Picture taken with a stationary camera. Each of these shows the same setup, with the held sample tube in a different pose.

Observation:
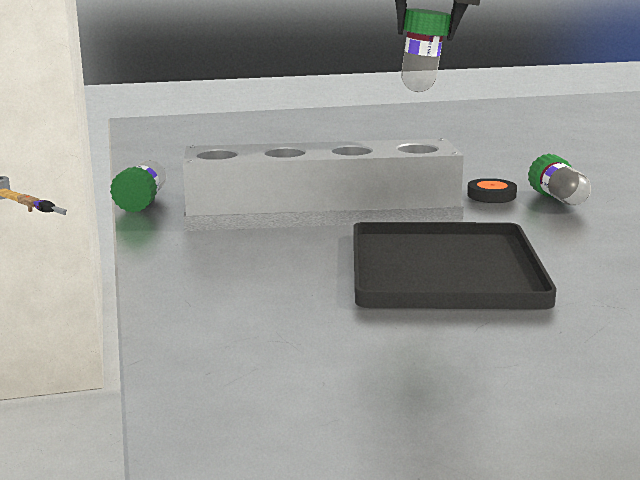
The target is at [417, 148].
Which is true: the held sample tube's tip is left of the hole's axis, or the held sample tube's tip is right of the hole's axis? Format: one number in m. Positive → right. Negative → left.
-0.0022
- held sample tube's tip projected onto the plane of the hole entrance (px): [414, 145]

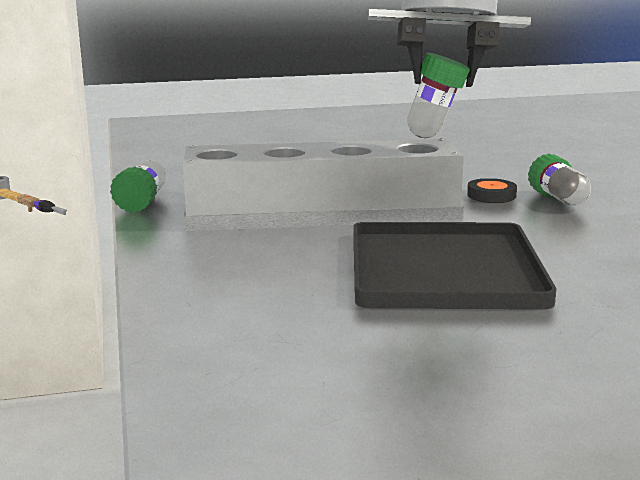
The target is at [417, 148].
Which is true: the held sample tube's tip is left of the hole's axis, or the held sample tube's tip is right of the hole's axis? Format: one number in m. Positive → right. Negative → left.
0.0008
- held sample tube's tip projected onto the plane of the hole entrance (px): [418, 152]

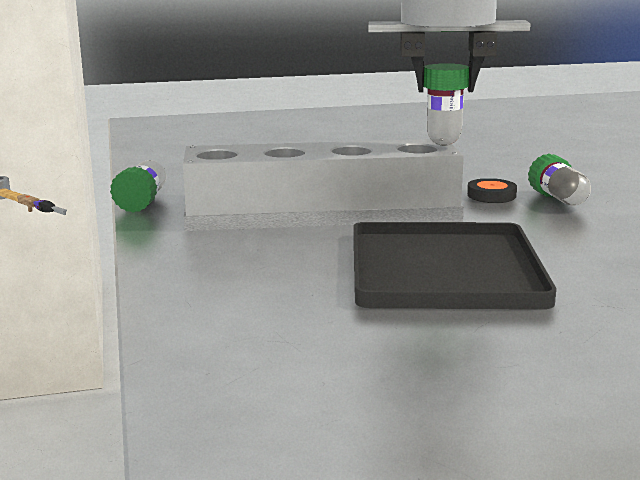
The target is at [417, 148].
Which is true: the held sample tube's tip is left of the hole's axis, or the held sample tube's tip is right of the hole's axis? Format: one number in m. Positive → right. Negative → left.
0.0205
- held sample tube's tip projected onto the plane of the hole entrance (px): [443, 148]
